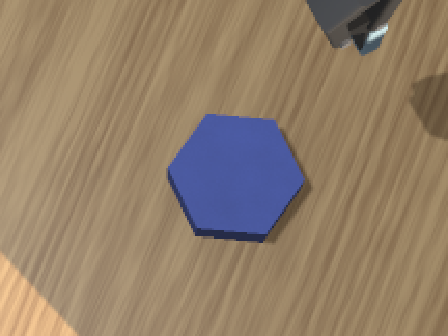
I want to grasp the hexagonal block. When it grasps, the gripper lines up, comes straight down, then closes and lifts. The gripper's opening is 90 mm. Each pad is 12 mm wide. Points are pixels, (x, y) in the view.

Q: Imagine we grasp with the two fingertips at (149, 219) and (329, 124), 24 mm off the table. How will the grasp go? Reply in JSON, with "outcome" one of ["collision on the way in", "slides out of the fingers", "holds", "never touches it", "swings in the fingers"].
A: {"outcome": "never touches it"}
